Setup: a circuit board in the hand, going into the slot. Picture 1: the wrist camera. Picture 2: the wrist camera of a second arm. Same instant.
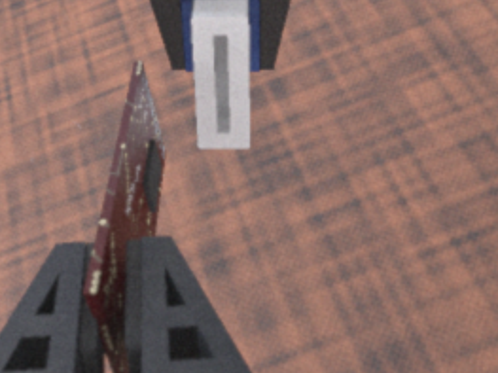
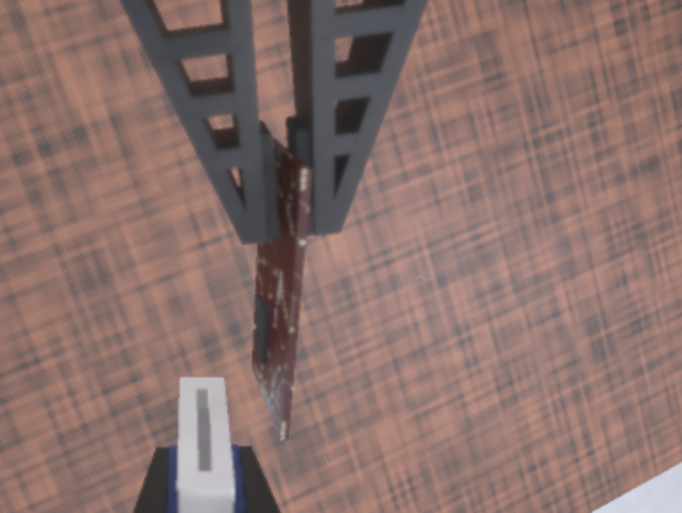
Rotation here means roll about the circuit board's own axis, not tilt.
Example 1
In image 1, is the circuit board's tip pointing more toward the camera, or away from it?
Away

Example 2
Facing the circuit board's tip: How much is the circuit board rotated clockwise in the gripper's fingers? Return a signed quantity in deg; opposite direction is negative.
8

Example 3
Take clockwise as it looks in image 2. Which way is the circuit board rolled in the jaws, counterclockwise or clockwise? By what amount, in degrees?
8 deg counterclockwise

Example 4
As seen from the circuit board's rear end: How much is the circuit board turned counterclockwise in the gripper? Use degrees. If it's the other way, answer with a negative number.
8
